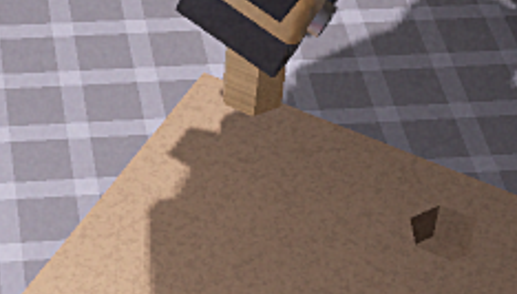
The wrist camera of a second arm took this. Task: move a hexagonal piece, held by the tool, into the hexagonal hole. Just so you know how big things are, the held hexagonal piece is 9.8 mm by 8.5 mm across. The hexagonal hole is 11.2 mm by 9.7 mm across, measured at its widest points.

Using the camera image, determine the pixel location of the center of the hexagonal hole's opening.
(446, 232)
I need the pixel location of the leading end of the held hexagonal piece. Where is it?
(251, 94)
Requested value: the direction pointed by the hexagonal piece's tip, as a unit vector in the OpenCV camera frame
[-0.05, 0.81, 0.59]
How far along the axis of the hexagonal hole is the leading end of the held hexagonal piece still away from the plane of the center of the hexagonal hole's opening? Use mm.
9 mm
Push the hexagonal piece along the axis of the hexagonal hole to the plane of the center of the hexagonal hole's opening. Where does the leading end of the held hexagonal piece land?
(246, 141)
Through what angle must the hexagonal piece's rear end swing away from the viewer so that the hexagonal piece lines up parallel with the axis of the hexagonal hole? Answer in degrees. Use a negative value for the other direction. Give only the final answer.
0
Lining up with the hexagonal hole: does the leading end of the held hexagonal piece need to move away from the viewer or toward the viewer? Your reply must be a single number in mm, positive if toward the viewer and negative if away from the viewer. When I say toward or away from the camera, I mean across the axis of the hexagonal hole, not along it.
12
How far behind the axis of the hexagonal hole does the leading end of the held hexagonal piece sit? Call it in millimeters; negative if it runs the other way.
12
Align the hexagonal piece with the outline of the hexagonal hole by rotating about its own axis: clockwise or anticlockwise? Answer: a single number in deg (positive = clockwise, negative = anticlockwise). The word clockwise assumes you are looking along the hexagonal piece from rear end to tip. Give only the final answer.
-1
